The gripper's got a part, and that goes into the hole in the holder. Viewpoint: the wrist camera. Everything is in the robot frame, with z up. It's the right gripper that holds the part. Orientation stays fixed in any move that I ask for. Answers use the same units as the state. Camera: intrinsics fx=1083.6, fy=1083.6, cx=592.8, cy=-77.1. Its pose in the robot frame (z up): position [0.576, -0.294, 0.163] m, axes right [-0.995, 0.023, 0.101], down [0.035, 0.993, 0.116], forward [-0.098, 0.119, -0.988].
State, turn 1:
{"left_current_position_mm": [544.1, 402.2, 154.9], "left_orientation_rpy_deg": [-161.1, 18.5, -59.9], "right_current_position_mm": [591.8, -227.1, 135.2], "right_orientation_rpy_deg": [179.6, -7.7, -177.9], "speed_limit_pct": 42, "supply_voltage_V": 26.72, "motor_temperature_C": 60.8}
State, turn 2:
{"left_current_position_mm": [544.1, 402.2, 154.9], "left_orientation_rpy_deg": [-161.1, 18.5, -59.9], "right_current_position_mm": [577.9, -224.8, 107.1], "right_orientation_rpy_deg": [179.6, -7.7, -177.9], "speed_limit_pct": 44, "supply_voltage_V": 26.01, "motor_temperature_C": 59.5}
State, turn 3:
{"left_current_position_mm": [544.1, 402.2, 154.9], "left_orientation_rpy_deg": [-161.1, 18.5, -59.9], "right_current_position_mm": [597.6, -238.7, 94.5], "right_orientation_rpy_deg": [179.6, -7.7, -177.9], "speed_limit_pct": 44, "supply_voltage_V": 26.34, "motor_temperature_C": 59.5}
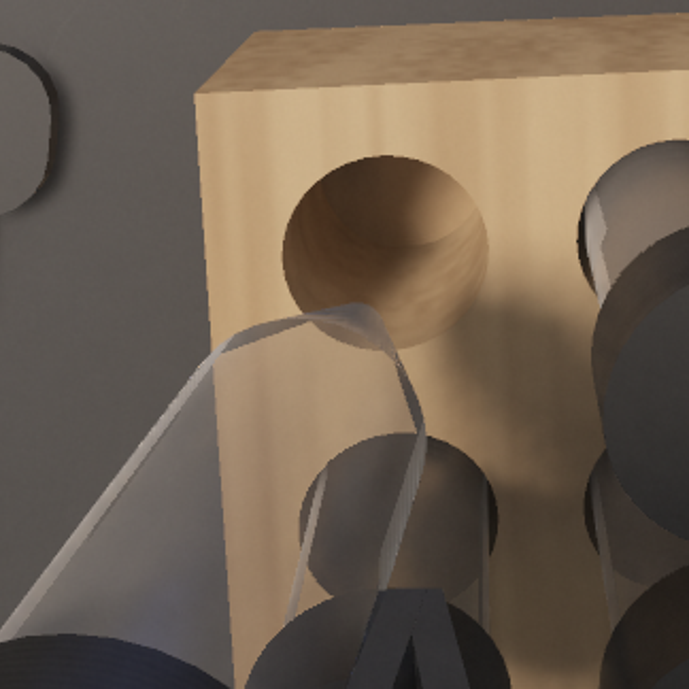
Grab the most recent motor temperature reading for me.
59.5 C
